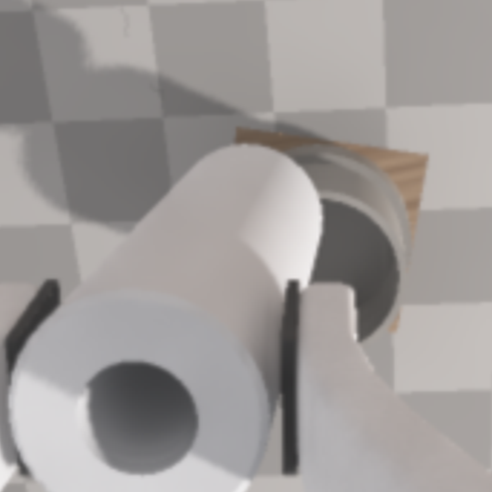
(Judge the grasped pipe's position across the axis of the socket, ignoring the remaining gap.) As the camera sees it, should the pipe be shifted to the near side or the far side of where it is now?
the far side

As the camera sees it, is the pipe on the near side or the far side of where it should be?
the near side

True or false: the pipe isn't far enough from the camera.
True

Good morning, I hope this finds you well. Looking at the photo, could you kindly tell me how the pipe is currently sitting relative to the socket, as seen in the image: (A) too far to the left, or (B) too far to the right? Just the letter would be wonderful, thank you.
A

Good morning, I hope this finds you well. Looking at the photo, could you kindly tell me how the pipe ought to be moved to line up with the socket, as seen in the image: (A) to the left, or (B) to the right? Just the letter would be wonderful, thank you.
B

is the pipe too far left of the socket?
yes

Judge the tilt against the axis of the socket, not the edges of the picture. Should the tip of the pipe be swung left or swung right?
It should be swung left.

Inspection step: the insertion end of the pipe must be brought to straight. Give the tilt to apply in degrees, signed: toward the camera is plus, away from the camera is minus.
5°

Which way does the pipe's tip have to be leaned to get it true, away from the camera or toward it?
Toward

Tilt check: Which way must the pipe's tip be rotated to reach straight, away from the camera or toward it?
The tip must be rotated 5° toward the camera.
